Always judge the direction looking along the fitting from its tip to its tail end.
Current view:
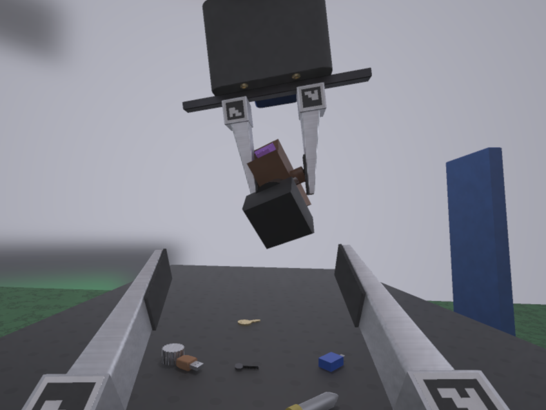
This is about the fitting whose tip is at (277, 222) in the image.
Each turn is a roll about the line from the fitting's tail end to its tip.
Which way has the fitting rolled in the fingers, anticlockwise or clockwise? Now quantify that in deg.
anticlockwise, 19°
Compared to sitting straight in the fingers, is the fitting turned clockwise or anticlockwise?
anticlockwise
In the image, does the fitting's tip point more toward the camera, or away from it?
toward
